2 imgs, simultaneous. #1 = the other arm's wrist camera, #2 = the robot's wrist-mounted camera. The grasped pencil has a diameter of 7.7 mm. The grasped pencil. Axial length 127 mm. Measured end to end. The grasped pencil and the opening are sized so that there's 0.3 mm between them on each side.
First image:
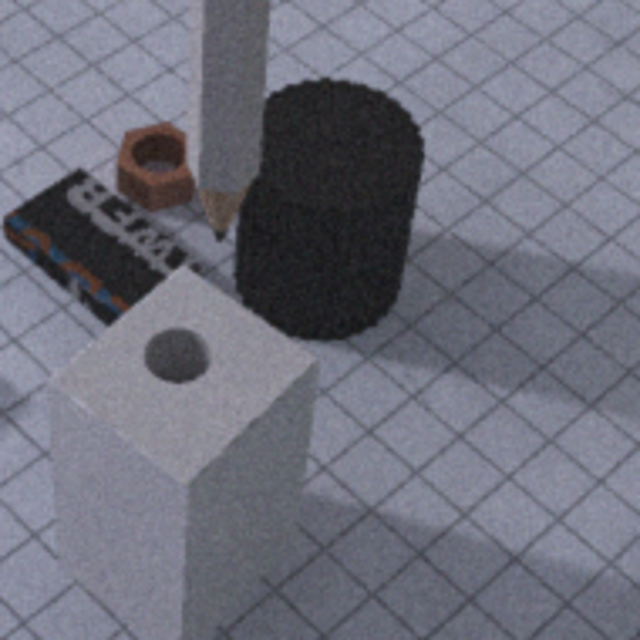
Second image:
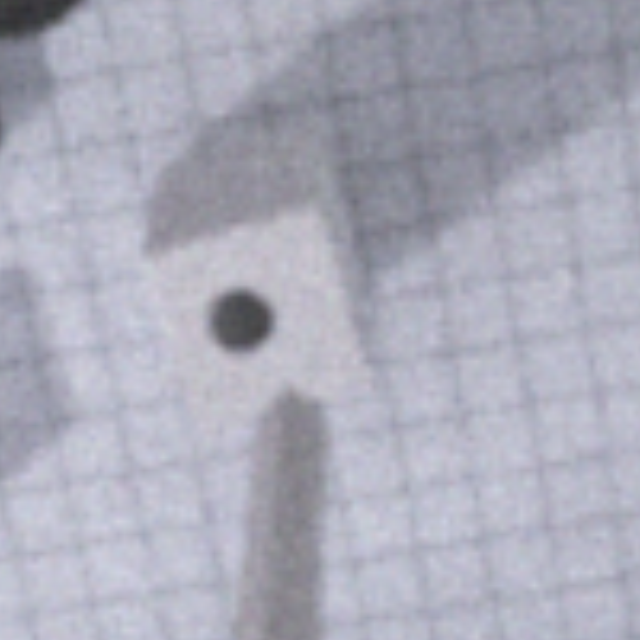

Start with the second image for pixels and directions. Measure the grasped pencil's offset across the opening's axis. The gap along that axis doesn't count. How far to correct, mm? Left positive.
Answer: 6.4 mm

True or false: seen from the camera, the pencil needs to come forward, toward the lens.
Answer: False
